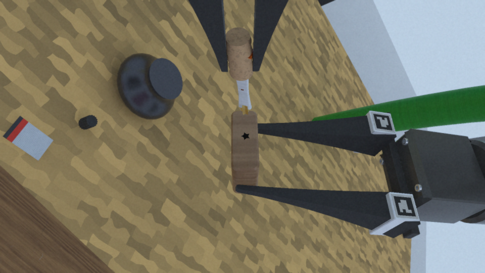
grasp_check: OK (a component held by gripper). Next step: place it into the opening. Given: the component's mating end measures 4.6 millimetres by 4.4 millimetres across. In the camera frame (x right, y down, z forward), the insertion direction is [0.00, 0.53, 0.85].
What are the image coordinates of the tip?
(245, 111)

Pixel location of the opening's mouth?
(245, 136)

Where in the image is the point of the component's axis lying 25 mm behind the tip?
(242, 85)

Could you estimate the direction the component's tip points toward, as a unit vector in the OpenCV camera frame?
[0.06, 0.45, 0.89]

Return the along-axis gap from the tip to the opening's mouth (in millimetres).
17.7 mm

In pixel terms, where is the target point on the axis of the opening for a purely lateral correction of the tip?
(245, 118)

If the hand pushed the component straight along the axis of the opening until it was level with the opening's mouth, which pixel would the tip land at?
(245, 129)

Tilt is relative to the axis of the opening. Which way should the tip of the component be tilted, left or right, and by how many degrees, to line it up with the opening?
Left, 3 degrees

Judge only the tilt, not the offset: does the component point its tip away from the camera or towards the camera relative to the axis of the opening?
Away

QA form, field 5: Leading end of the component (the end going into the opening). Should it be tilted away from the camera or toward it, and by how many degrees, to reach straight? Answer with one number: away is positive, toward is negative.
-5°

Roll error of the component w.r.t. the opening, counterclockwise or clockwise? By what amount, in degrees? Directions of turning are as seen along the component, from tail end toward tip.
Hard to tell from this view: probably between 40° clockwise and 6° clockwise. I'd look again from closer, or from another side.

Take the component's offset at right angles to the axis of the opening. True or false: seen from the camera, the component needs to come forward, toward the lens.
True

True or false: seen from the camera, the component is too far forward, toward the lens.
False
